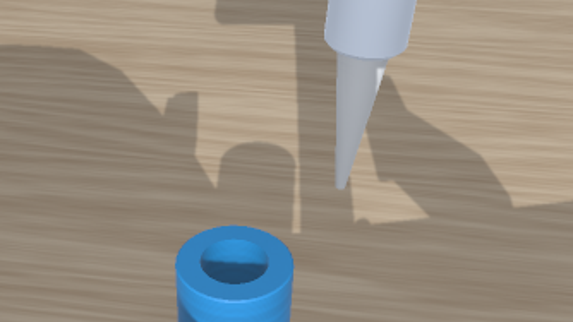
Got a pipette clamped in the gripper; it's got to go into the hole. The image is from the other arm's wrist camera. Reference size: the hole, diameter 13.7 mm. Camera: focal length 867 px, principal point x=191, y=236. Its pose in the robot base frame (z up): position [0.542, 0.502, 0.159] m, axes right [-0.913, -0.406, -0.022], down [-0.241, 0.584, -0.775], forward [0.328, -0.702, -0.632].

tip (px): x=340, y=186
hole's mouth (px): x=234, y=261
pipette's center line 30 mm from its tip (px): x=364, y=46
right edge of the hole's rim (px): x=268, y=263
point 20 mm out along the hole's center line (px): x=235, y=178
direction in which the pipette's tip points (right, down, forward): [-0.03, 0.78, 0.62]
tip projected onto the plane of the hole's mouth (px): x=335, y=234
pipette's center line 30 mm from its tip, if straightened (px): x=355, y=47
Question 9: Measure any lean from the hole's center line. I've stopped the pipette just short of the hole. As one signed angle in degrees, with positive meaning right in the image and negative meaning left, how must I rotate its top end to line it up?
-3°
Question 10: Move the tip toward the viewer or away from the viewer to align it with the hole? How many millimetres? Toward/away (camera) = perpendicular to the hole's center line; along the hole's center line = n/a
toward, 10.4 mm
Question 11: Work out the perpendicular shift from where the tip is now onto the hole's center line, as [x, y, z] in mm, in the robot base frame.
[15.9, 15.7, 0.0]
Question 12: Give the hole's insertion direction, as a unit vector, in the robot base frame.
[0.00, 0.00, -1.00]
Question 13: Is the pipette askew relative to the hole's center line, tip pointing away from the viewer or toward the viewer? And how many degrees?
toward, 1 degree
